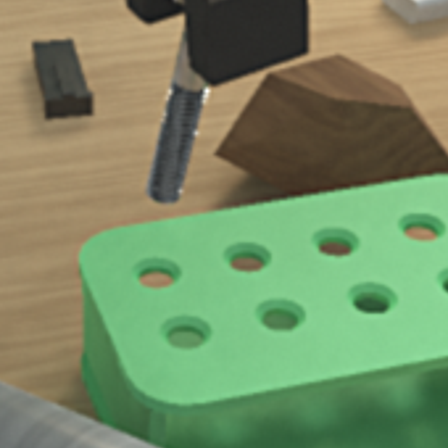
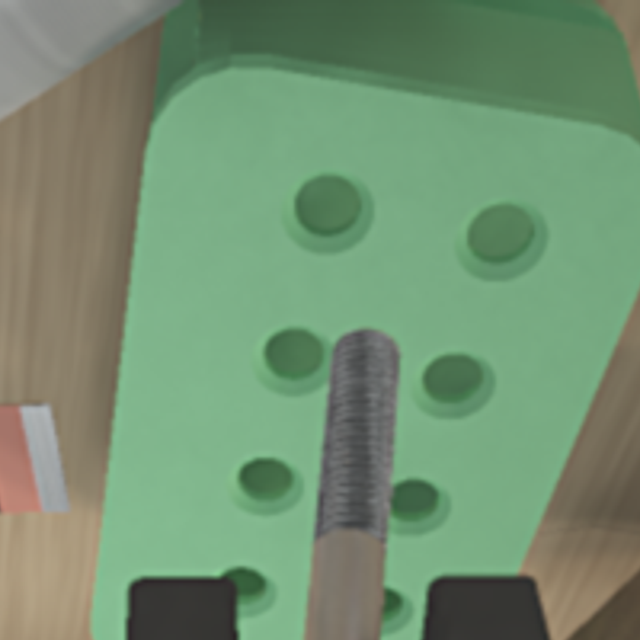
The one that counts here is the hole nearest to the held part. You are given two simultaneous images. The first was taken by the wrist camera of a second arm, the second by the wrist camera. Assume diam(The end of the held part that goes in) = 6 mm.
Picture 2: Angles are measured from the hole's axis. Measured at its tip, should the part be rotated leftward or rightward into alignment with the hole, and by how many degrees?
Leftward, 5°
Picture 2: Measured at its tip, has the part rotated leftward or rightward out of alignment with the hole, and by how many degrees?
Rightward, 5°
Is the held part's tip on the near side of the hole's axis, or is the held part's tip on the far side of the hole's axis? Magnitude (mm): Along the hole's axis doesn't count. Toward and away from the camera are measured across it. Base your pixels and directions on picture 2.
Near side, 3.7 mm
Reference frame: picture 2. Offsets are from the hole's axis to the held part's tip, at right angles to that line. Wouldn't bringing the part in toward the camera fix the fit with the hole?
No
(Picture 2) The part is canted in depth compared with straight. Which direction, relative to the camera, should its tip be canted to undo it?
Away from the camera
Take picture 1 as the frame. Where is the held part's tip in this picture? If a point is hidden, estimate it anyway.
[162, 194]
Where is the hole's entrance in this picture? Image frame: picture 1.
[185, 331]
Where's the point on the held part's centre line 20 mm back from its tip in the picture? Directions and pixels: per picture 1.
[188, 87]
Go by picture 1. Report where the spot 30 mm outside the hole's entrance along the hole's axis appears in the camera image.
[192, 188]
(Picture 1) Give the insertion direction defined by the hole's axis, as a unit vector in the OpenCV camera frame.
[-0.01, 0.71, 0.70]
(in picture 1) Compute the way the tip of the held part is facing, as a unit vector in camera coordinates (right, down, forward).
[-0.19, 0.70, 0.69]
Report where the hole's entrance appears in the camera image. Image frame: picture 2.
[327, 212]
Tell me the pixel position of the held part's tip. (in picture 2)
[366, 352]
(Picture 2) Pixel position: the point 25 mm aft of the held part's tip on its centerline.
[345, 591]
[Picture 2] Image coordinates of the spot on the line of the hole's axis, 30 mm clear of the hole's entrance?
[329, 403]
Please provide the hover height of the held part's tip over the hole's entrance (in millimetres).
28.2 mm
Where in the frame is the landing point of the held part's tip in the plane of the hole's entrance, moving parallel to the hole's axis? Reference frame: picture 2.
[359, 176]
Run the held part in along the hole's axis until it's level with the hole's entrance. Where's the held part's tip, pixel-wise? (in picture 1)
[158, 328]
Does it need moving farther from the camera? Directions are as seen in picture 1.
No.
